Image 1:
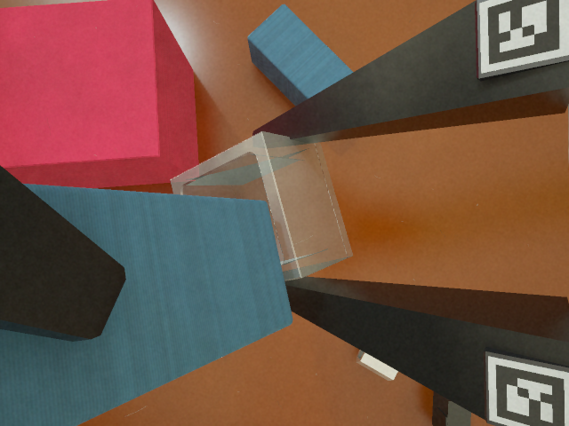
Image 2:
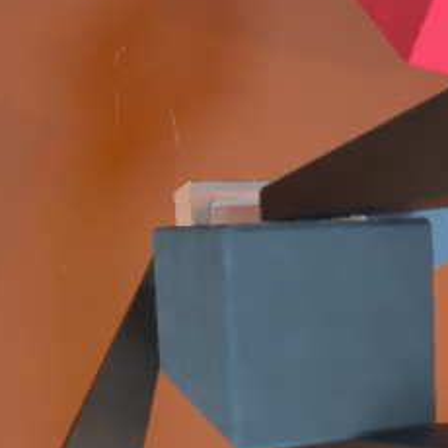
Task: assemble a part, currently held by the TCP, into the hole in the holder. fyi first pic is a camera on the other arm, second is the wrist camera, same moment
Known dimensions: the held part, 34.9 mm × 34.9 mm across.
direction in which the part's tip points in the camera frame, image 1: [0.55, 0.03, 0.83]
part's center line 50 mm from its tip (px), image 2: [294, 317]
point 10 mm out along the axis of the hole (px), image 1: [204, 225]
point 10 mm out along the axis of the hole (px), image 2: [293, 270]
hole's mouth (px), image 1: [226, 222]
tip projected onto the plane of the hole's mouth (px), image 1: [251, 266]
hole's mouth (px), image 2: [284, 269]
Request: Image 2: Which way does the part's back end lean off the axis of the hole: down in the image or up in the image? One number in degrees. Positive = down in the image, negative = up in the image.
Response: 1
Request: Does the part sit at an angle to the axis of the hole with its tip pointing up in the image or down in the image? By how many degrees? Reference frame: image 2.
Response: up, 1°
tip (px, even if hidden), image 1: [236, 271]
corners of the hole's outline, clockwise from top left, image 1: [180, 187], [253, 151], [284, 265], [203, 284]
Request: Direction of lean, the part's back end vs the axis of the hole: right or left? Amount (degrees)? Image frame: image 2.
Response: right, 5°
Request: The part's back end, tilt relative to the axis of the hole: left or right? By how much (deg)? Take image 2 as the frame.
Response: right, 5°
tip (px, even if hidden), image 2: [228, 296]
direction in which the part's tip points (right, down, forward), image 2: [-0.36, -0.08, 0.93]
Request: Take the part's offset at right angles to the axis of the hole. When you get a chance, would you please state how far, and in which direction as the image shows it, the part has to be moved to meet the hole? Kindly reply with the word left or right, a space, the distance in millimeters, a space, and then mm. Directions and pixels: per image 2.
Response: right 15.8 mm
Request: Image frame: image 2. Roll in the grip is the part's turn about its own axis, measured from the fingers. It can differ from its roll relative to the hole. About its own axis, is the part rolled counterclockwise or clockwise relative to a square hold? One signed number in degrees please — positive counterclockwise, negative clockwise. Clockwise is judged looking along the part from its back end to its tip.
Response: 0
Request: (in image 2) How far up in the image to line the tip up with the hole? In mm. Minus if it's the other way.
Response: 6.4
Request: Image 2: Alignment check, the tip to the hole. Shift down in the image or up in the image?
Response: up
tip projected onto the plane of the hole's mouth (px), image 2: [223, 294]
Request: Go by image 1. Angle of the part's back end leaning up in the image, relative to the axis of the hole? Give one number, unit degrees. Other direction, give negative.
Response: 5
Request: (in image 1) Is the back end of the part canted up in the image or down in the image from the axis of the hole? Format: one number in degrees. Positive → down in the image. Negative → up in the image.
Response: -5
